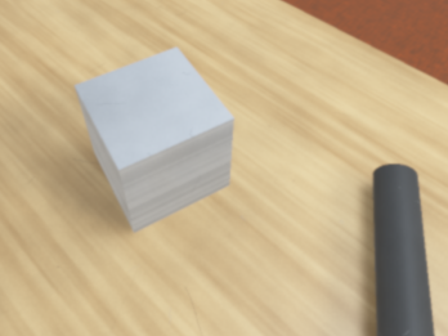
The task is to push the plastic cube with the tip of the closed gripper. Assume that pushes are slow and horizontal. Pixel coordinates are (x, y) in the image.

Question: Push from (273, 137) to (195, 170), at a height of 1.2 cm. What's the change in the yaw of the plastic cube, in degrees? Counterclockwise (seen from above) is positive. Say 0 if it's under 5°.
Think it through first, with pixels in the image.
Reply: In the image, it goes mostly left.
The center of mass is at (156, 137). Projected to the push's height, it's at (158, 154).
The push's line passes below the center of mass.
Pushing left, below the center of mass, turns it clockwise.
Answer: -13
